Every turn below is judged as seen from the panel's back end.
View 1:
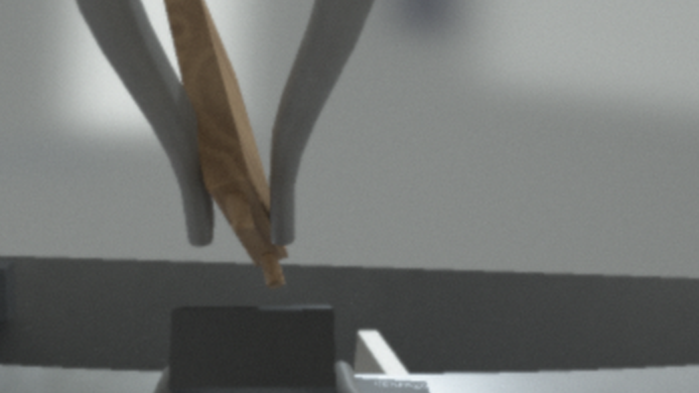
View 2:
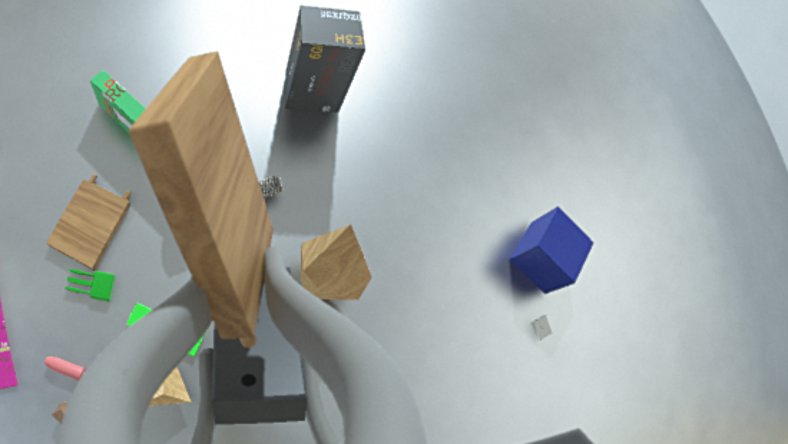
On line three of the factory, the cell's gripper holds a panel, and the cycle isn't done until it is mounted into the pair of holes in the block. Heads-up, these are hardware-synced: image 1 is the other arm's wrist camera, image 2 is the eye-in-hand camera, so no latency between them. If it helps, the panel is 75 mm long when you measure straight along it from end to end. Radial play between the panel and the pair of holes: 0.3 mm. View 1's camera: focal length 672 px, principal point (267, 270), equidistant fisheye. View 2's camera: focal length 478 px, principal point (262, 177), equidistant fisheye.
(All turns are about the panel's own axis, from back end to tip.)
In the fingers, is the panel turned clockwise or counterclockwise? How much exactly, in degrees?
Clockwise, 10°
